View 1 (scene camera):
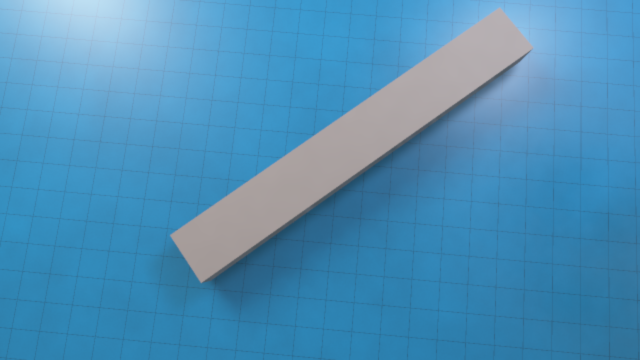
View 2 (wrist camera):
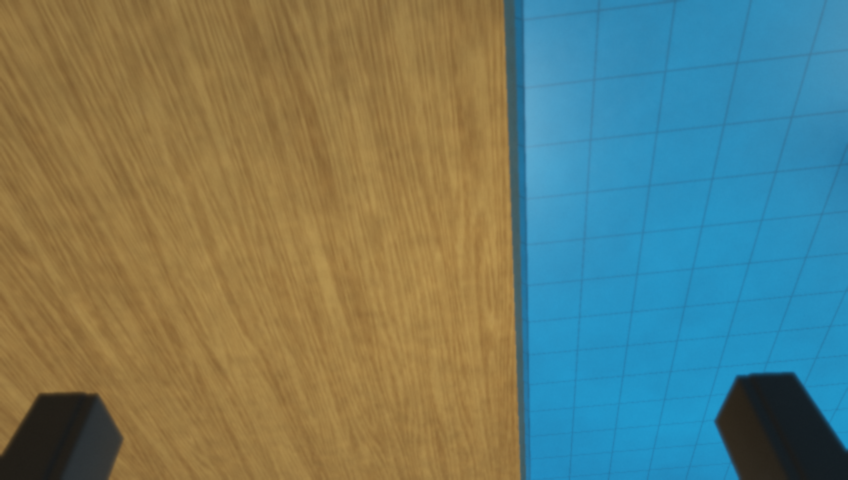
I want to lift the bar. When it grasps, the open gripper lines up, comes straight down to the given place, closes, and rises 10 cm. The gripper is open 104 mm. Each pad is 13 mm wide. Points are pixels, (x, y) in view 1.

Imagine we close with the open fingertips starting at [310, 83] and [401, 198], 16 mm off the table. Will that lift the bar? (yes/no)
yes
